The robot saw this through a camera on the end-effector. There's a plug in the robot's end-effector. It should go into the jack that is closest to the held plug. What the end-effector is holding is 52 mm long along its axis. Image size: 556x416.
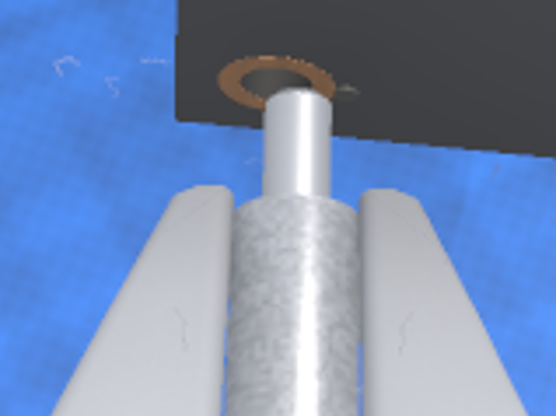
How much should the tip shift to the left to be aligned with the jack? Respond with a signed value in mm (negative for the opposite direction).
1.9

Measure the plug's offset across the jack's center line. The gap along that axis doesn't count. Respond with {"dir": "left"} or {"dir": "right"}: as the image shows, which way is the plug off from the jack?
{"dir": "right"}

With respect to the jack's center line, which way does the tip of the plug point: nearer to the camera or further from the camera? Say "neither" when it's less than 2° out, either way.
neither

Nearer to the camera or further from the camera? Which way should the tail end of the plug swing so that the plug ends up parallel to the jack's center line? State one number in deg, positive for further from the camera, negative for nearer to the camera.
-1

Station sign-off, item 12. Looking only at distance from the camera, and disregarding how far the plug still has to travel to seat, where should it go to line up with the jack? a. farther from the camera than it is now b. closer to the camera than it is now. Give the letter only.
a

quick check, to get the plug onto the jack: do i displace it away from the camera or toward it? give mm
away from the camera, 2.1 mm

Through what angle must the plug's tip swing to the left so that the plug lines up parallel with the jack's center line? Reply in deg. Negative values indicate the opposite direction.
-4

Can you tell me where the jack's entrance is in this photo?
(276, 84)

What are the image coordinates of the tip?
(298, 97)

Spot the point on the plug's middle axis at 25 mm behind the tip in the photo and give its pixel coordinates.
(292, 385)

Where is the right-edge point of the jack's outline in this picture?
(313, 88)

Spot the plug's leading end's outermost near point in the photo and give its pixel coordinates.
(299, 87)

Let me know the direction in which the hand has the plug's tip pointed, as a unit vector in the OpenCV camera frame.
[0.01, -0.89, 0.45]

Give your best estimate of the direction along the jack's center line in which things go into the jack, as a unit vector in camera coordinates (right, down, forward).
[0.07, -0.88, 0.47]

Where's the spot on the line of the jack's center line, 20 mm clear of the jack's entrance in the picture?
(255, 306)

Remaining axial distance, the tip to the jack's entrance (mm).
2.1 mm

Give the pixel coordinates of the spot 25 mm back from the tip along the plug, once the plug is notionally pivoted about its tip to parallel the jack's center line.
(272, 383)
